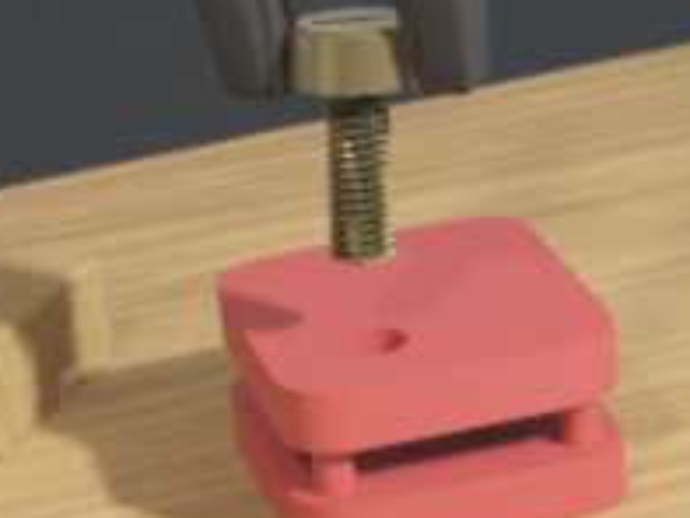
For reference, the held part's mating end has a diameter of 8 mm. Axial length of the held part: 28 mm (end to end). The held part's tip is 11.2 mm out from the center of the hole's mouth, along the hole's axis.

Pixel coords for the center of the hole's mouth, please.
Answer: (372, 341)
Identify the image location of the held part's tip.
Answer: (361, 257)
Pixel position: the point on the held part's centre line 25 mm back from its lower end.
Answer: (355, 48)
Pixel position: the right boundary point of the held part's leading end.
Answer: (393, 256)
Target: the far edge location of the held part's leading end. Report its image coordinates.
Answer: (360, 249)
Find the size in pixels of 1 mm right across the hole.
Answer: 8.3
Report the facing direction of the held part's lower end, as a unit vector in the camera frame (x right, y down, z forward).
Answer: [0.06, 0.93, 0.36]
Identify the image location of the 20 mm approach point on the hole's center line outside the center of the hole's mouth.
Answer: (355, 185)
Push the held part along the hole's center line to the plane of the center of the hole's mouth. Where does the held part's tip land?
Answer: (371, 344)
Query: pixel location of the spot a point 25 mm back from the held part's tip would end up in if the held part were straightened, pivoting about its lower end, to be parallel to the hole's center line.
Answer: (339, 55)
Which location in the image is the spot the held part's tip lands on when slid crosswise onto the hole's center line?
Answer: (363, 255)
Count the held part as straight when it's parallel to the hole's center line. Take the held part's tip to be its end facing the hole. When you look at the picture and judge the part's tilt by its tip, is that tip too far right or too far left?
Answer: The tip is too far left.
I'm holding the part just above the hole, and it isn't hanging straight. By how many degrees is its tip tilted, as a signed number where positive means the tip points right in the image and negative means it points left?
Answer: -4°
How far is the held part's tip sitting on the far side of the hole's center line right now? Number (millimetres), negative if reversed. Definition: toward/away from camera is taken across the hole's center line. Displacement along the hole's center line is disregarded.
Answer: -1
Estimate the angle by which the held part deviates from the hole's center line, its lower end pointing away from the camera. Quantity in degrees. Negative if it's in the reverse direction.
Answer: -6
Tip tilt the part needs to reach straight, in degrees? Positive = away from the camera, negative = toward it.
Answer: +6°
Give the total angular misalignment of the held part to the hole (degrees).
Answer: 7°
